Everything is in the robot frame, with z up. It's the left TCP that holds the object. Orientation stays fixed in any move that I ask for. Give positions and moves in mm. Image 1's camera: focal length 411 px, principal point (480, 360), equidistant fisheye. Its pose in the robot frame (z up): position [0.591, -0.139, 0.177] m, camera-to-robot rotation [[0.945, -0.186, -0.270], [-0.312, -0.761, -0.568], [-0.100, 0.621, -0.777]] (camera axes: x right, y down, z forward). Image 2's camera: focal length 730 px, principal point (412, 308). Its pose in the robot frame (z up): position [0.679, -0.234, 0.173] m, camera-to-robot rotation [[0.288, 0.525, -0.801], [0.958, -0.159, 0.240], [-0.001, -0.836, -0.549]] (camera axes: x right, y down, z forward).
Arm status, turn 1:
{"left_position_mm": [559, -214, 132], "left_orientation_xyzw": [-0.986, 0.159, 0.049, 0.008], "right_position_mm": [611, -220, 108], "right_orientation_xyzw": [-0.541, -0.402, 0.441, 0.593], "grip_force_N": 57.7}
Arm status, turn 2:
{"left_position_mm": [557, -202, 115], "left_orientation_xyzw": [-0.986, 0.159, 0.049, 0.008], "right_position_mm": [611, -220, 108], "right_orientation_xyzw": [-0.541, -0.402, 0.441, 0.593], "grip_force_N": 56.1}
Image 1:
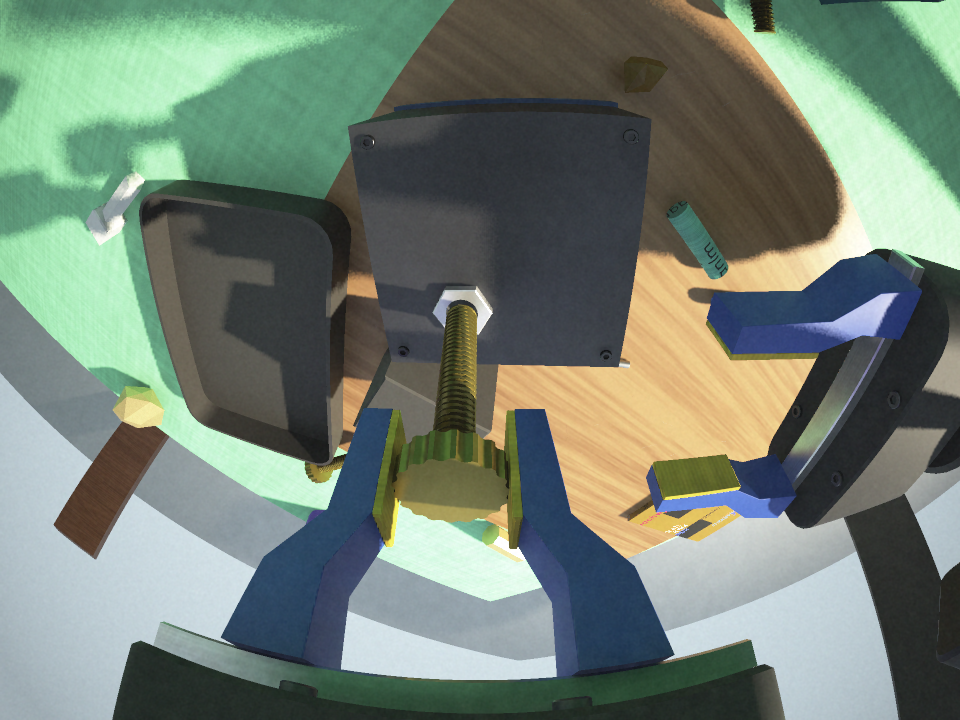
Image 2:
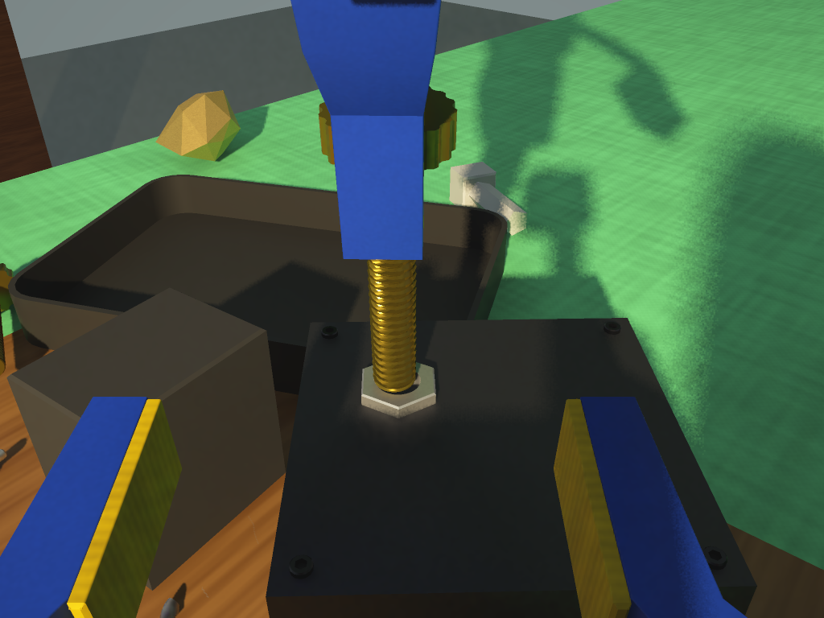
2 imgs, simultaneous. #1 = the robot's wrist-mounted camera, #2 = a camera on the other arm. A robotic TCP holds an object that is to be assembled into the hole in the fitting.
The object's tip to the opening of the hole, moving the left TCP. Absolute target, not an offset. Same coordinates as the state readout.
[557, -201, 114]

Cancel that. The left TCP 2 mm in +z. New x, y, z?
[557, -202, 117]
